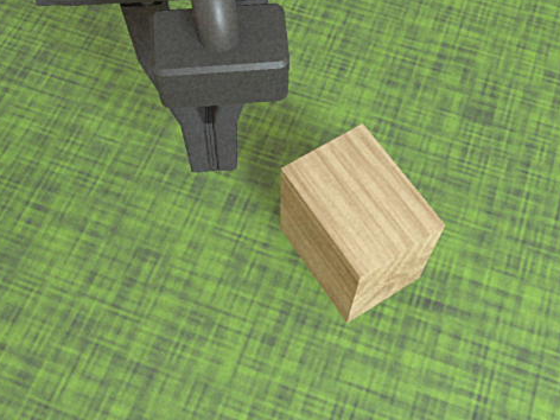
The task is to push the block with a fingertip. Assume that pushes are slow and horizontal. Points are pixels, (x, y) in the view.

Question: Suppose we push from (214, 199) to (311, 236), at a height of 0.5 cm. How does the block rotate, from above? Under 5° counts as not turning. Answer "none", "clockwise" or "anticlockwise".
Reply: none
